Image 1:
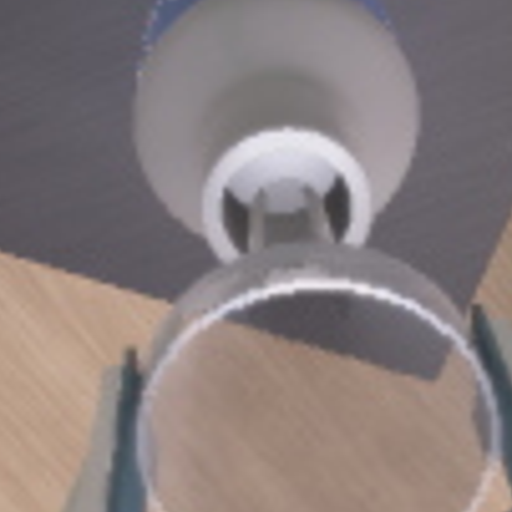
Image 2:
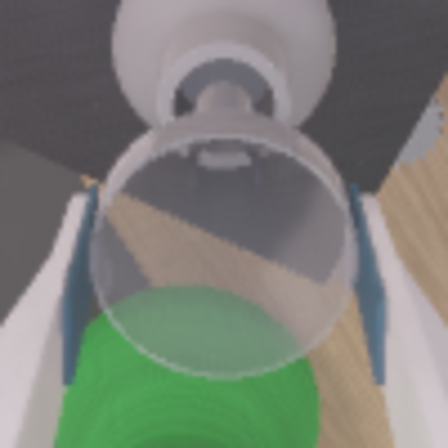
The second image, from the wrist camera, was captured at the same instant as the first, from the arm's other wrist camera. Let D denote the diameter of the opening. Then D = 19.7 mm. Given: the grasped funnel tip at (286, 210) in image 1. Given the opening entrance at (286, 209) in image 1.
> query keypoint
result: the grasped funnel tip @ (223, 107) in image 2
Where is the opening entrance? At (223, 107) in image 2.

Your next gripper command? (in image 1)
It's lined up and straight, so guide it straight in.
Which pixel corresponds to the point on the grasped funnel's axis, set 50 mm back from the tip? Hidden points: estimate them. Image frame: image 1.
(307, 375)
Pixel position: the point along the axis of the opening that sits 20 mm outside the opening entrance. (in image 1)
(293, 266)
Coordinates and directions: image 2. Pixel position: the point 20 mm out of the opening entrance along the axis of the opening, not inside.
(223, 145)
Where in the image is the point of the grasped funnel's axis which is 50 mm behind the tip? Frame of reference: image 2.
(223, 216)
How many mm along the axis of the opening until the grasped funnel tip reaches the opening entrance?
0 mm
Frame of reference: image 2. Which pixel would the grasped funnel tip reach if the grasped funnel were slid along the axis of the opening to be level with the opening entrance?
(223, 107)
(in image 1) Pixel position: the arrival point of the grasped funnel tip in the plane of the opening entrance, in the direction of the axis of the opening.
(286, 209)
